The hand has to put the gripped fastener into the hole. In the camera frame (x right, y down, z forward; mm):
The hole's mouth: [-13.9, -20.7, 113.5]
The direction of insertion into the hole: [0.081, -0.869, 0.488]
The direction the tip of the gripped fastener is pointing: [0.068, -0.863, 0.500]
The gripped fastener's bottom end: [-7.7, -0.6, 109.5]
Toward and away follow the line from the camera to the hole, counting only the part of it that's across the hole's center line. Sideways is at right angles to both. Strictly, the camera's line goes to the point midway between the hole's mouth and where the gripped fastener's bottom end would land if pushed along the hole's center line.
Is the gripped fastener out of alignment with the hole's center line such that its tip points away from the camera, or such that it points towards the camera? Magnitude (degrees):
1 deg away

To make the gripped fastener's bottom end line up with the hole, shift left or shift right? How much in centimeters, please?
0.9 cm left

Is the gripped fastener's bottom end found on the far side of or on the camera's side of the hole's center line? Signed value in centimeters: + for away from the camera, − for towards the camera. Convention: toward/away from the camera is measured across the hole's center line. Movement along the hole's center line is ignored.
0.5

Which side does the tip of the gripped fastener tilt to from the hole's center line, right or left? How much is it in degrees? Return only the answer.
1 deg left
